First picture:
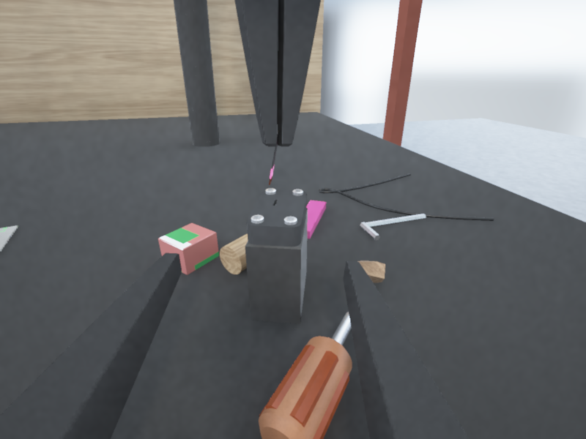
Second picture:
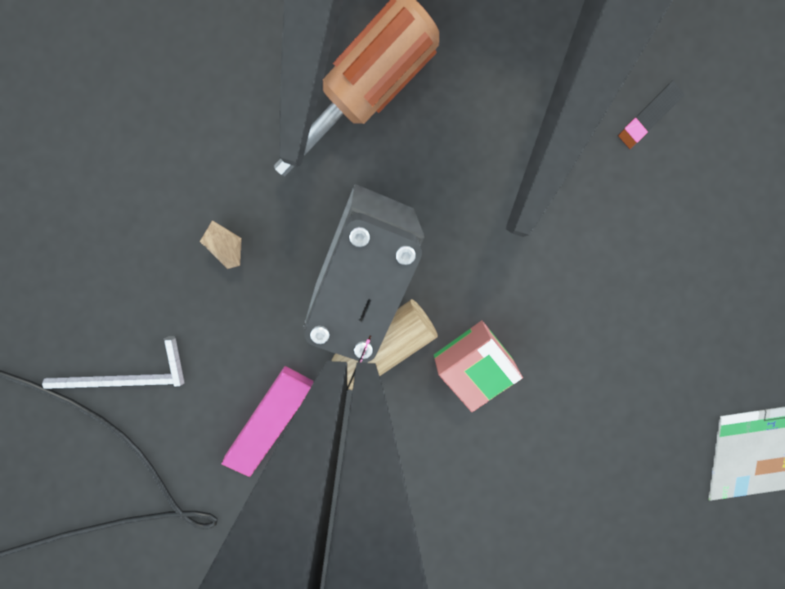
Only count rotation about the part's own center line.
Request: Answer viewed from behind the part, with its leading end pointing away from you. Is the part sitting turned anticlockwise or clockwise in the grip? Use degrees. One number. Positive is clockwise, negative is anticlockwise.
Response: 18.0

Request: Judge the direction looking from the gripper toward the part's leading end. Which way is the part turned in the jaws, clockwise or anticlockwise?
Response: clockwise

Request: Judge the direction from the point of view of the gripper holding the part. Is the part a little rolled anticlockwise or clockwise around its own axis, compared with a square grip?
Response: clockwise

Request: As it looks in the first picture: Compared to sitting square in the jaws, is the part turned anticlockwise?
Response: no
